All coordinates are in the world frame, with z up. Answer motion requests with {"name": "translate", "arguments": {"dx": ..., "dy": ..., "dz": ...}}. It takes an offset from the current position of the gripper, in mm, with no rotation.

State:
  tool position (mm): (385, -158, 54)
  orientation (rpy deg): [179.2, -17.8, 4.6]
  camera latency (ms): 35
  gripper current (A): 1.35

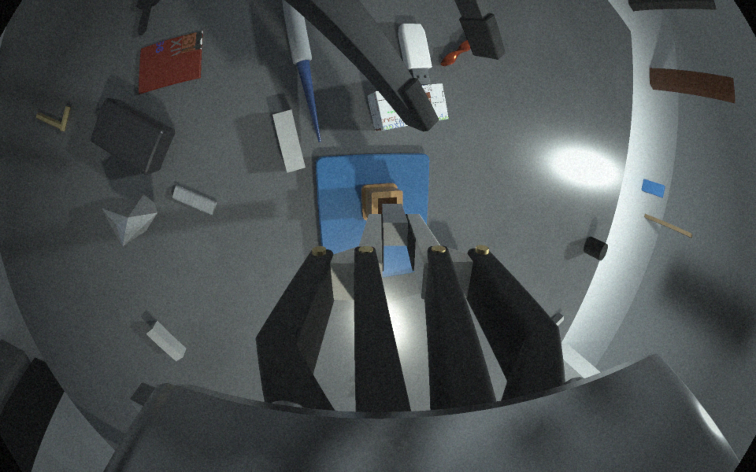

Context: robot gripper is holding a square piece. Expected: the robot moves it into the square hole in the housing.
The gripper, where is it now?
(385, -158, 54)
